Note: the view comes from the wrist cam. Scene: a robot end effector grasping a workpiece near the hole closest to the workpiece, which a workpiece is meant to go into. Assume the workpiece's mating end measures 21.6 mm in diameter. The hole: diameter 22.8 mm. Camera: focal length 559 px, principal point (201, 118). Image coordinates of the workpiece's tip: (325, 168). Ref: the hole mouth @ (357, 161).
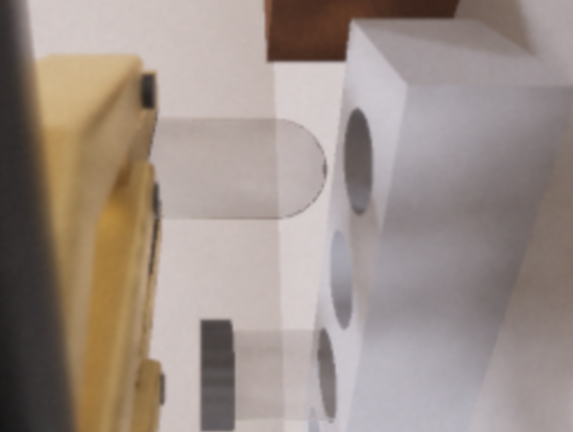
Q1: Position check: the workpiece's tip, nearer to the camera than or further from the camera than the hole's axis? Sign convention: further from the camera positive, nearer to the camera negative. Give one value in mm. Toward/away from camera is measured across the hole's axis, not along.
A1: 0.9

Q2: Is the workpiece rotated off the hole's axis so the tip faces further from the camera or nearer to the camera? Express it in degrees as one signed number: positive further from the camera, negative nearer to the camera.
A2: -1
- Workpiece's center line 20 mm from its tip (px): (231, 168)
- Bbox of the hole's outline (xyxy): [343, 107, 373, 215]
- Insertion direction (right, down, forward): [1.00, 0.00, 0.00]
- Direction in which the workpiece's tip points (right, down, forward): [1.00, 0.01, -0.02]

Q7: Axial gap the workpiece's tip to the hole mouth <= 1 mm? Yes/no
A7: No
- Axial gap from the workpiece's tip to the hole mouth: 6.6 mm
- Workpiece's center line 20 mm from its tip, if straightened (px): (231, 168)
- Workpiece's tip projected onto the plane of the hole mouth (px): (356, 168)
